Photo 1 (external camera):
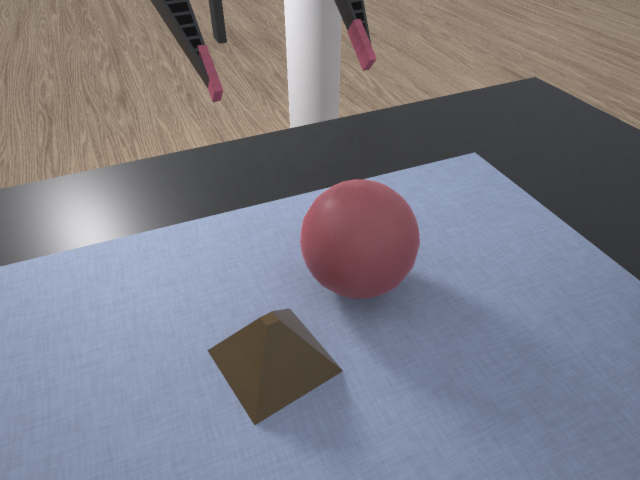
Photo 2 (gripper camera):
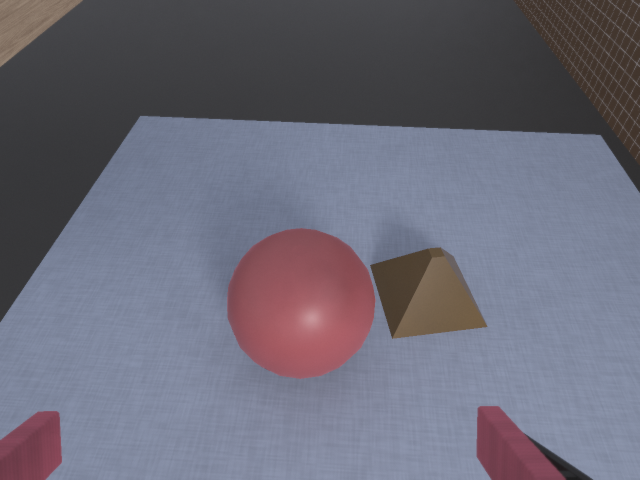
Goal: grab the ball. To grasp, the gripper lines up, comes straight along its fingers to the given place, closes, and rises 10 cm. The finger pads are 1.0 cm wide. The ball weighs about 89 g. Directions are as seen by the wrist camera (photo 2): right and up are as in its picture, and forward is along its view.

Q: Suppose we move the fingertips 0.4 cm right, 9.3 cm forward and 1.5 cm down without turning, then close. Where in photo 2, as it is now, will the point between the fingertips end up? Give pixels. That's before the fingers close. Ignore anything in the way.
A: [303, 378]

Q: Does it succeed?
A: No

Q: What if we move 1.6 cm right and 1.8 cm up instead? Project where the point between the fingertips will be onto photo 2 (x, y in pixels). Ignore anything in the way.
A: [338, 353]

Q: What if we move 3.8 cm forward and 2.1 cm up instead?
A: [283, 315]

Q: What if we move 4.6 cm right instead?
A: [468, 434]
